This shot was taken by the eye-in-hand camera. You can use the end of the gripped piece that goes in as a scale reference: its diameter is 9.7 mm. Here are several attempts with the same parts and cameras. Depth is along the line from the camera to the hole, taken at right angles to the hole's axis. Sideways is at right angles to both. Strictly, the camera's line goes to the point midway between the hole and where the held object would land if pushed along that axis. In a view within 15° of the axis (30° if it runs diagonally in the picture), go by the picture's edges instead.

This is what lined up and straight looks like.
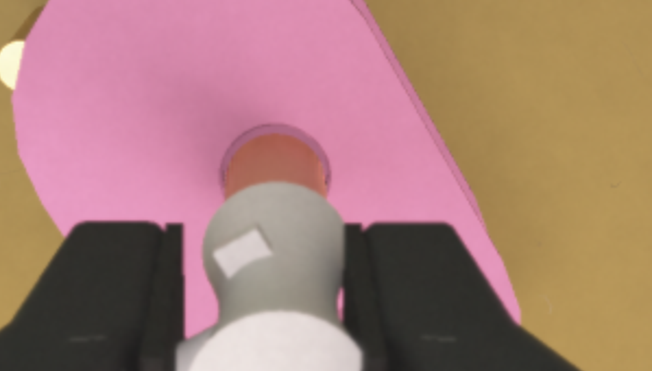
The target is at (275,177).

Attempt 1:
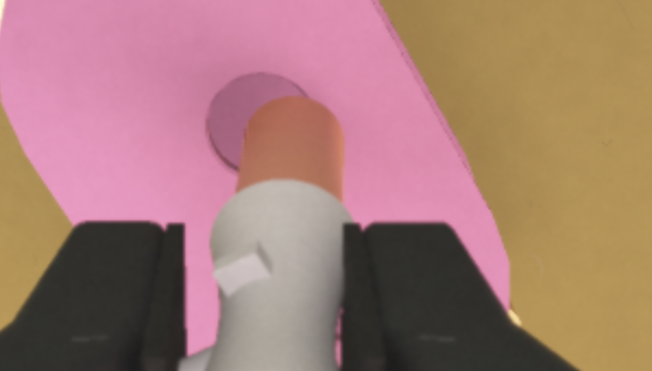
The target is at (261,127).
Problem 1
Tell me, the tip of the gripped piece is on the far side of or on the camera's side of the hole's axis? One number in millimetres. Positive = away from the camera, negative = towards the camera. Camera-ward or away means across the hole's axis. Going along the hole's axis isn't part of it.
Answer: 0.8

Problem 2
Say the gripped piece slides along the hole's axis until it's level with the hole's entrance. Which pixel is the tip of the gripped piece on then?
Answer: (294,135)

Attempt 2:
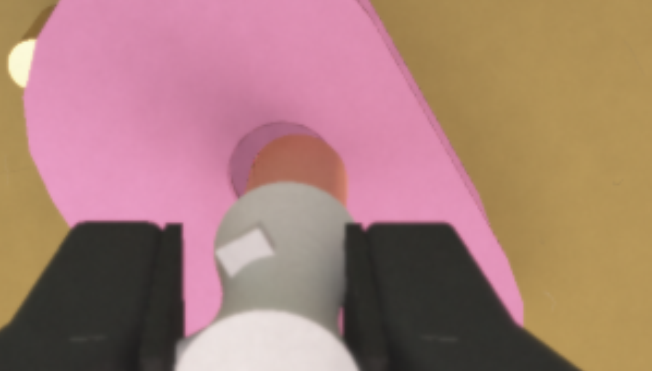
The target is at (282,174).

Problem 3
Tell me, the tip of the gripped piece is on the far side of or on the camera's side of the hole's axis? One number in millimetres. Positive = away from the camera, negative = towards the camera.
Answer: -0.2

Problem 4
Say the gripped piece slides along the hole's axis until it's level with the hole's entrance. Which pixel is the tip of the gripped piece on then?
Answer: (297,171)

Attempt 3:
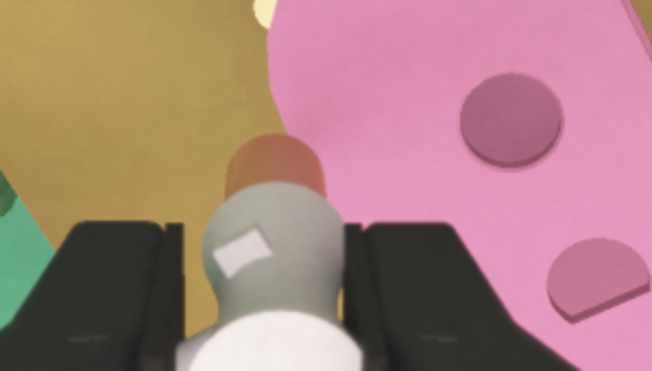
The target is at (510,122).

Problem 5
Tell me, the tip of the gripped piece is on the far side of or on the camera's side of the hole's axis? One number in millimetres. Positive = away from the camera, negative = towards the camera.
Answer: 6.0

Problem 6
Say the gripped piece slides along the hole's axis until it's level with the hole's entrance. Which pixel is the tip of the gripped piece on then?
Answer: (291,136)

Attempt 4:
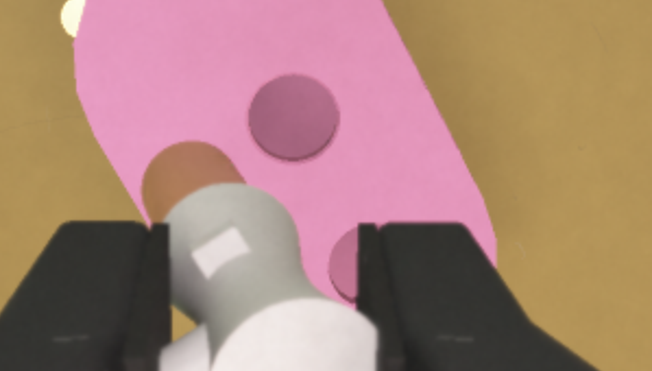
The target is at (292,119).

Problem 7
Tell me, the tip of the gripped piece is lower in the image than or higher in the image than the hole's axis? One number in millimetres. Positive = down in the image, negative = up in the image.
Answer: -0.2

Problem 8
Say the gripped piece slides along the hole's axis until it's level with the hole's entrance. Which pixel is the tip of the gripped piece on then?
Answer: (201,118)

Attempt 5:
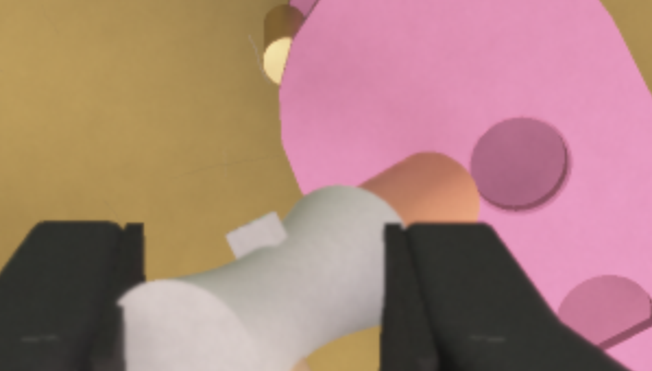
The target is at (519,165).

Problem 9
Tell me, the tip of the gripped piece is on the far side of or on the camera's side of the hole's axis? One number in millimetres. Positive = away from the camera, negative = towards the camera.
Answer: -5.1

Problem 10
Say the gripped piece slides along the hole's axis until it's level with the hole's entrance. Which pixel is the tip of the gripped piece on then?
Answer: (420,160)
